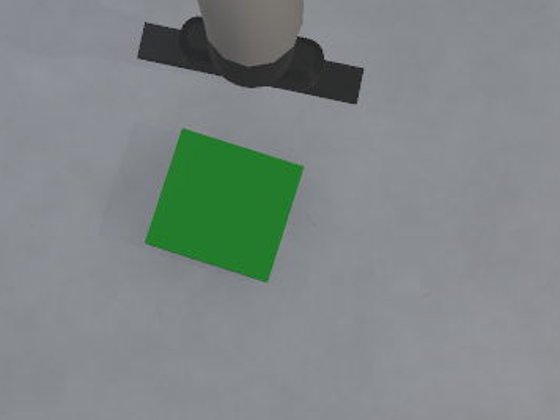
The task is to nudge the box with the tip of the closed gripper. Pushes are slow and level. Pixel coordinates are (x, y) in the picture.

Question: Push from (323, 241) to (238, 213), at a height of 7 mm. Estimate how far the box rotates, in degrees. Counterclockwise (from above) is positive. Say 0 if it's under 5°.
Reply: 0
